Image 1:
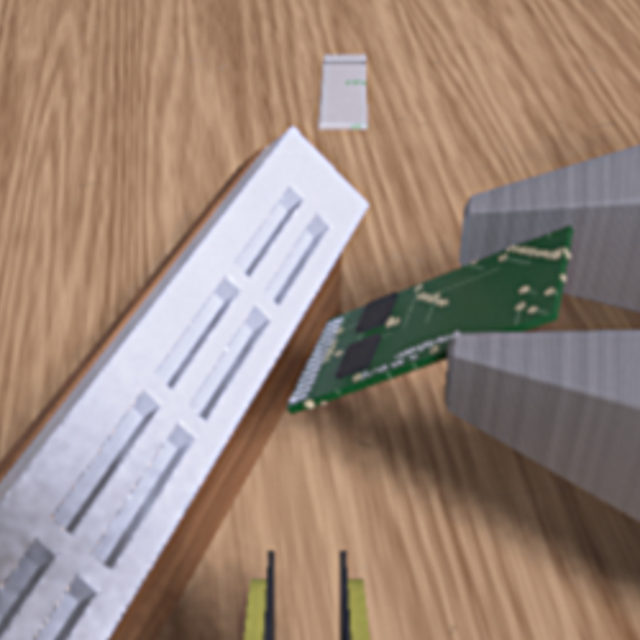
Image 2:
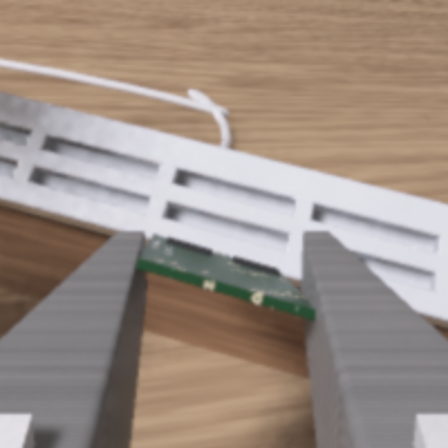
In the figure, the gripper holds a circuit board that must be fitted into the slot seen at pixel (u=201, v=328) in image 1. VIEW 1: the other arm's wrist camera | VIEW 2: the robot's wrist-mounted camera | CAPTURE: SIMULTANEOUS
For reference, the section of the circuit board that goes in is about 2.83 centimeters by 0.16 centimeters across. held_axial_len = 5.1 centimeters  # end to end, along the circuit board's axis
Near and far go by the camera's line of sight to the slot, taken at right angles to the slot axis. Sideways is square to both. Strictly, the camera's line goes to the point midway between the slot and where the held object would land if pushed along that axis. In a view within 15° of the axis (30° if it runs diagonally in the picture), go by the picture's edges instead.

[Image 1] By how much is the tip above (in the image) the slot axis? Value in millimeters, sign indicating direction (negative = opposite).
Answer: -16.7

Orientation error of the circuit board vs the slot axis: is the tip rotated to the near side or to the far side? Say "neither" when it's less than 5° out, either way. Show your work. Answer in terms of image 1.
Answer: If it were straight, the circuit board would be seen about 49° from end-on
It's seen about 60° from end-on
Its tail end leans 60 - 49 = 11° to the far side, so its tip points to the near side
So: near side

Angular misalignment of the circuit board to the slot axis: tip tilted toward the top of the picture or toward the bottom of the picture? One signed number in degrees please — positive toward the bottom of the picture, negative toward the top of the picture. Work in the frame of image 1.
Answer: -10

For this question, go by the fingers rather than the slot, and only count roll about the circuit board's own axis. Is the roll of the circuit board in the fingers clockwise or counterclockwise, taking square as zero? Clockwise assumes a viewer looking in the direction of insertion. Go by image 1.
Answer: clockwise

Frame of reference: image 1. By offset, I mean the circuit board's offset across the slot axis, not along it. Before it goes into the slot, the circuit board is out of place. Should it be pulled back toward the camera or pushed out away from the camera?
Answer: Pulled back

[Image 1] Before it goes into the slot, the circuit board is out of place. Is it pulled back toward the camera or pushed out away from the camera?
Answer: Pushed out

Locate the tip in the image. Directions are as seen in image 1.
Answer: (310, 364)

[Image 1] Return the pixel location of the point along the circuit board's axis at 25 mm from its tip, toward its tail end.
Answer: (428, 320)

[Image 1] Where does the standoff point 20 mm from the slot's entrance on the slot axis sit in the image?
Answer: (267, 280)

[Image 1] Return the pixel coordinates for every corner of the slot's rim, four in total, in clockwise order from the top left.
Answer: (227, 275), (241, 289), (173, 388), (157, 373)

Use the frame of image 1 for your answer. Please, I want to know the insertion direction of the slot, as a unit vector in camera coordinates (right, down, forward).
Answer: [-0.63, 0.46, 0.62]

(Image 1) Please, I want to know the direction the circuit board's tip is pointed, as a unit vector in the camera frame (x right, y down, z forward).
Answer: [-0.80, 0.35, 0.48]

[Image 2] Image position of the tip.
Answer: (214, 254)

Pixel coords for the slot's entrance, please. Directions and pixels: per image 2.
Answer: (234, 191)

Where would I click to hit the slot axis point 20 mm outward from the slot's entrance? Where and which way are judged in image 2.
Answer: (235, 169)

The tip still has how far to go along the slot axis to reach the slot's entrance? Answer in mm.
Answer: 13.3 mm

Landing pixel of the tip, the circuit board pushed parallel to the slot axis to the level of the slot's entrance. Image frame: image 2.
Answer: (215, 263)

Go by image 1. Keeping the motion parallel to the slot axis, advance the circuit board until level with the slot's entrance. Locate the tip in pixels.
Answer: (265, 393)

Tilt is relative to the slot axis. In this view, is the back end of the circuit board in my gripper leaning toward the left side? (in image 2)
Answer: No
